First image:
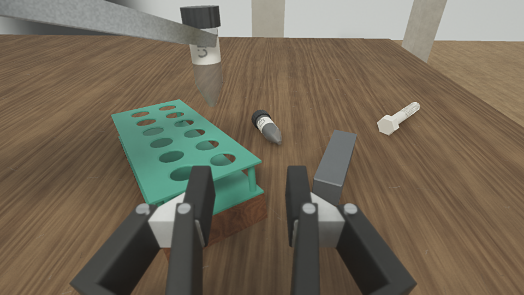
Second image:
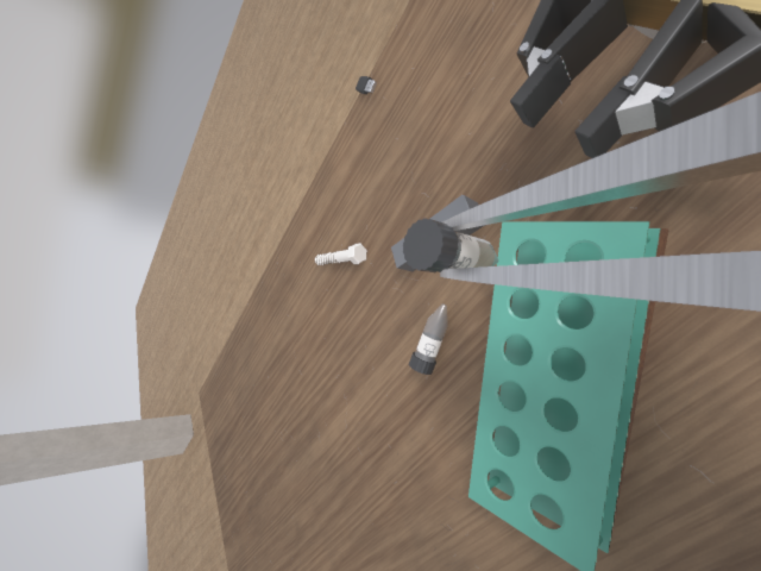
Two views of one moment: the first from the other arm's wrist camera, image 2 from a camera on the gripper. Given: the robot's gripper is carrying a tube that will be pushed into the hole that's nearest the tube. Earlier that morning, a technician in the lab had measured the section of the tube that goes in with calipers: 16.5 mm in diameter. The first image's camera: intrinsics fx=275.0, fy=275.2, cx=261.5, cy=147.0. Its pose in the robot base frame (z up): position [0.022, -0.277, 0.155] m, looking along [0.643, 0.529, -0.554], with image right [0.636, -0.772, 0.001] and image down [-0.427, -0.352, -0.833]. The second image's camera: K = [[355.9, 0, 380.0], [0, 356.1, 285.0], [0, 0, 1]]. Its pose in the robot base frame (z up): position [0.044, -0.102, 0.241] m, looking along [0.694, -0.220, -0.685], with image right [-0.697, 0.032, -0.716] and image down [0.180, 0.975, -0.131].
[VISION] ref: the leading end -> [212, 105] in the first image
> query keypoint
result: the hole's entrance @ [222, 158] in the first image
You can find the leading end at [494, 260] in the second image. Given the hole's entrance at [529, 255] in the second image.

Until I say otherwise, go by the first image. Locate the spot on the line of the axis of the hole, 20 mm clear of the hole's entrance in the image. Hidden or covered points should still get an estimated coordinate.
[218, 131]
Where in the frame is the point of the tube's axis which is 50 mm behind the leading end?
[201, 18]
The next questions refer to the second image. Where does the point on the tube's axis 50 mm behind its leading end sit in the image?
[431, 246]
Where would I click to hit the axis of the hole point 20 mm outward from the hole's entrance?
[512, 253]
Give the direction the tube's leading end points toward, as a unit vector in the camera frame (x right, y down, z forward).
[0.73, 0.06, 0.68]
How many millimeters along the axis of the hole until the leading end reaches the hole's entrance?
36.3 mm
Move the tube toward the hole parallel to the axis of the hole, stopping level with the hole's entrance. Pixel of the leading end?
[527, 264]
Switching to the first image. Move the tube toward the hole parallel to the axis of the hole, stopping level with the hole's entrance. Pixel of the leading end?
[220, 155]
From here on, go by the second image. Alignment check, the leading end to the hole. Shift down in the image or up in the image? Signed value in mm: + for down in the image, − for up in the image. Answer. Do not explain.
-4.9
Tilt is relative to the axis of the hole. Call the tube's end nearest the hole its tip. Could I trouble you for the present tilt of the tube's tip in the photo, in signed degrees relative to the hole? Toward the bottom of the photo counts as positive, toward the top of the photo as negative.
+3°
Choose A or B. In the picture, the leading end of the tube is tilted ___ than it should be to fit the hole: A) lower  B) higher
A
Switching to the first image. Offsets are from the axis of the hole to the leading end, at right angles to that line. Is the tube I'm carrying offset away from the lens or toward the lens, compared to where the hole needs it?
It's offset away from the lens.
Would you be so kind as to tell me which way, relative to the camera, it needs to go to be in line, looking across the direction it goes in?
Toward the camera
